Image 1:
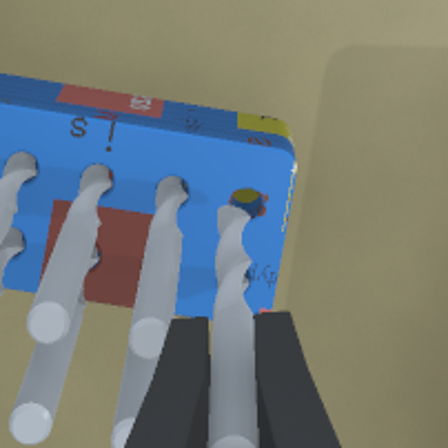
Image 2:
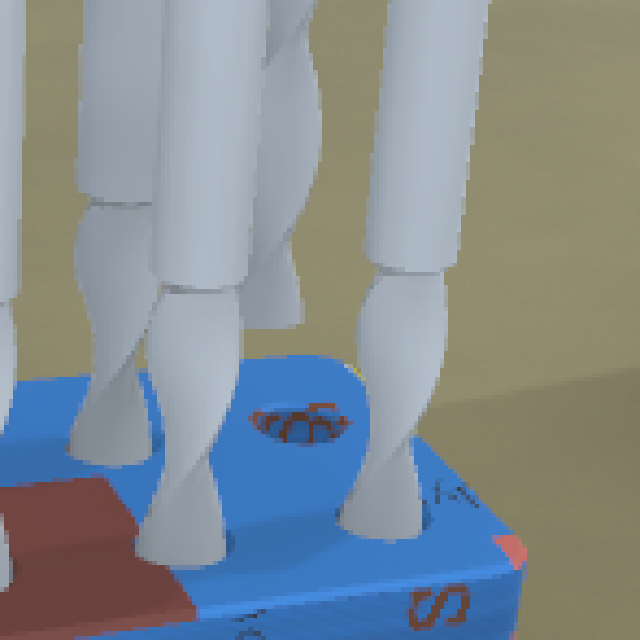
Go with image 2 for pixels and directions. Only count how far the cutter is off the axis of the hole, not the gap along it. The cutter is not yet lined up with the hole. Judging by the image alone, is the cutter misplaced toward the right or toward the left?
Toward the left
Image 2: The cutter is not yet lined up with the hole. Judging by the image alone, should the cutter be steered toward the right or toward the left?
Toward the right
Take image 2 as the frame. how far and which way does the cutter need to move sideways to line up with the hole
4.5 mm right
